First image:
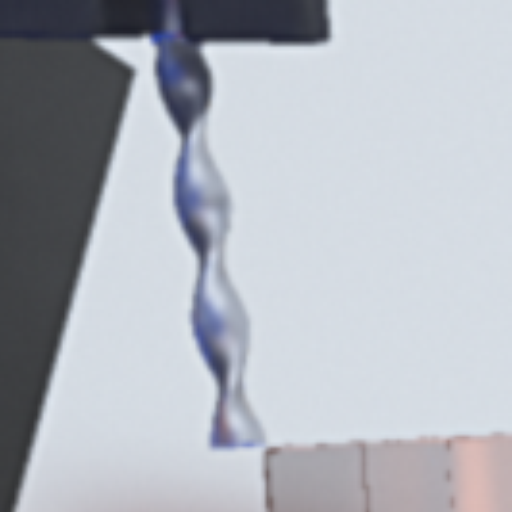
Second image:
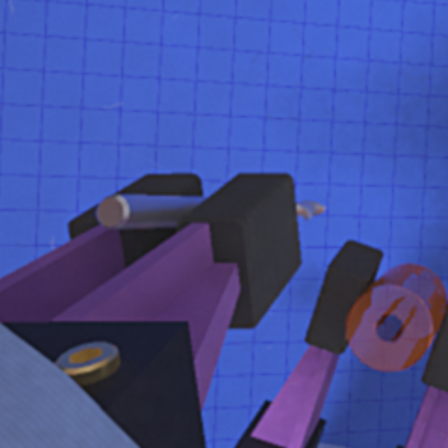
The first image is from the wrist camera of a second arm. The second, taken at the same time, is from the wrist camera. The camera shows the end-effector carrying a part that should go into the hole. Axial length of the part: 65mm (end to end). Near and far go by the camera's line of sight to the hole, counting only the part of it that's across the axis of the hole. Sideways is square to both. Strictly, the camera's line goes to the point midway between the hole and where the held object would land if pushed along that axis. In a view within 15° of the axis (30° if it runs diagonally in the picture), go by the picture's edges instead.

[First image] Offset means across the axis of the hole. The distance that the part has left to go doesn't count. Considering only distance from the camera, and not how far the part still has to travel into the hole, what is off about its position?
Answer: It is too far from the camera
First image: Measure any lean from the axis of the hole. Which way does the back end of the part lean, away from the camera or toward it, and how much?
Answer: Away from the camera, 8 degrees.
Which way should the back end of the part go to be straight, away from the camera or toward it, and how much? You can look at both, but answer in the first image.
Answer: Toward the camera, 8 degrees.
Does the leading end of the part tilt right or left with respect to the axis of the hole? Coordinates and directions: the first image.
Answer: Right
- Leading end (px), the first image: (239, 446)
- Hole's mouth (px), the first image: (404, 439)
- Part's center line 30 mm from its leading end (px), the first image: (189, 110)
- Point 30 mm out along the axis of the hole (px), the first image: (377, 36)
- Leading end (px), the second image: (315, 210)
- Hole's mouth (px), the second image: (388, 329)
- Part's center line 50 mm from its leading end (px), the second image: (179, 211)
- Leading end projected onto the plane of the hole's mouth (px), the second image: (316, 210)
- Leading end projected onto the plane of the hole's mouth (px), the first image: (239, 449)
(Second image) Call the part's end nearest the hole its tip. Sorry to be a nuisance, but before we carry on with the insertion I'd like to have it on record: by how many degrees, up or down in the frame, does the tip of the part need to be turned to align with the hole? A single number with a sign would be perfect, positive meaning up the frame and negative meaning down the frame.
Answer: +7°
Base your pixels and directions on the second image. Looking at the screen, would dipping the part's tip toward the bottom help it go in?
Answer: No
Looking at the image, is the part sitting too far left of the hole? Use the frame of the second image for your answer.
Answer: Yes
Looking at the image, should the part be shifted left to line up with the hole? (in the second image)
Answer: No
